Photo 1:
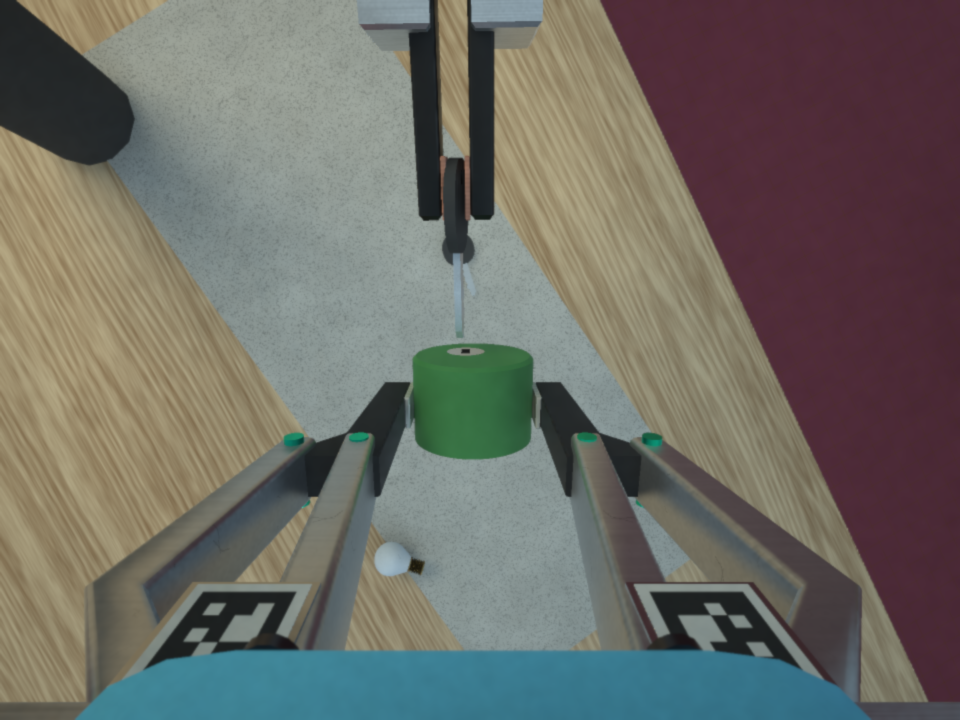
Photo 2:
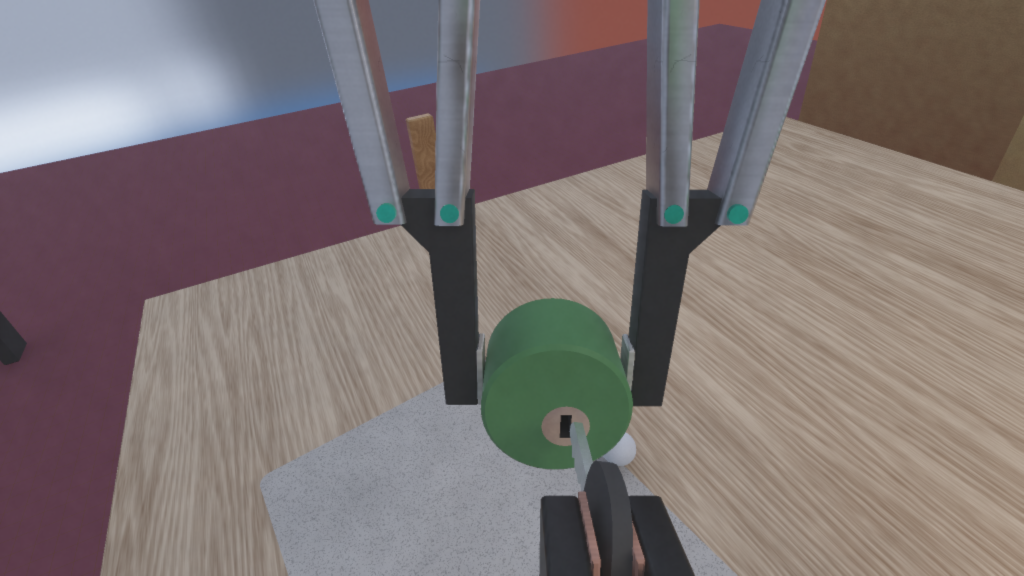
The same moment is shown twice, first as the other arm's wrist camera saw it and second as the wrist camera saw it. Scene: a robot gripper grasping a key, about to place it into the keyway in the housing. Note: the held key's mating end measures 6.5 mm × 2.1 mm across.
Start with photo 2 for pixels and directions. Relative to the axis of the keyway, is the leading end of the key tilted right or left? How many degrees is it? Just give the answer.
Left, 2°
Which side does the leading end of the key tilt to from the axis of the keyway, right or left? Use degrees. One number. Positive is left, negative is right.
2
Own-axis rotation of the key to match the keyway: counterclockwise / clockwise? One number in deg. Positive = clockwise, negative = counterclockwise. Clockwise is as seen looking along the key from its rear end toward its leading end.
-7
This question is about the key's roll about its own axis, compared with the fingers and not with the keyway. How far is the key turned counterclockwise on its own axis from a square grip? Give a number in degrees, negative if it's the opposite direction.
-7
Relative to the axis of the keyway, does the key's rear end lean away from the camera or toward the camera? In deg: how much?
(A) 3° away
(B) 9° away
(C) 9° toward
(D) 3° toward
C
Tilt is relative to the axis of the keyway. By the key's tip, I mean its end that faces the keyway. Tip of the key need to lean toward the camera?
Yes
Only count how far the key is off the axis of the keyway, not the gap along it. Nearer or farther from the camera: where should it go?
farther
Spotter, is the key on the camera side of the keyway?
Yes
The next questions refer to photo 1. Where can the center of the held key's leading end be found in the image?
[460, 336]
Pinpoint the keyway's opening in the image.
[465, 351]
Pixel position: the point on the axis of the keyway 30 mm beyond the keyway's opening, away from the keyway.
[465, 259]
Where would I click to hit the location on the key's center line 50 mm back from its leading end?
[456, 170]
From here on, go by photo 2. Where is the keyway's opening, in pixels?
[565, 426]
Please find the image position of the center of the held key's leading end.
[574, 428]
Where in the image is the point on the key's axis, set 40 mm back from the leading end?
[600, 543]
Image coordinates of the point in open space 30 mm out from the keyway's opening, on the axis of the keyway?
[576, 518]
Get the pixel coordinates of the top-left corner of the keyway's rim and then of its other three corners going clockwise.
[560, 414], [571, 415], [570, 437], [559, 437]
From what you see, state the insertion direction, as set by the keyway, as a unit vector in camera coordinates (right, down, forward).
[0.02, -0.40, 0.92]
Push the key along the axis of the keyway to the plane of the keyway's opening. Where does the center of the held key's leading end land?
[572, 414]
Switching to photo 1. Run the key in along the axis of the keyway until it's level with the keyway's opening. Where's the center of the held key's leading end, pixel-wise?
[460, 354]
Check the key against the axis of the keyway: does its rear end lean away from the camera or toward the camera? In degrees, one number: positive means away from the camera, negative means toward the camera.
-9
